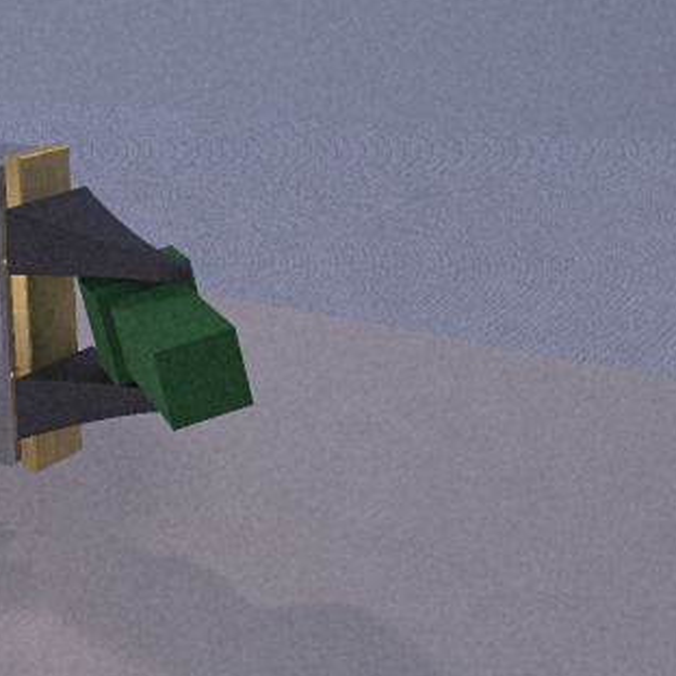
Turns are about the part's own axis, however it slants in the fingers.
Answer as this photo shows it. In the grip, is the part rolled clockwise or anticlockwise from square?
Anticlockwise
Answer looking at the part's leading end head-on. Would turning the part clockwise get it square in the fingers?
Yes
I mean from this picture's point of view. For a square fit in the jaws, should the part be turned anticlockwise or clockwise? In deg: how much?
Clockwise, 13 degrees
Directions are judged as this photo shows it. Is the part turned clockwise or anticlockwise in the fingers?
Anticlockwise
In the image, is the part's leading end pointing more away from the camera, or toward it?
Toward
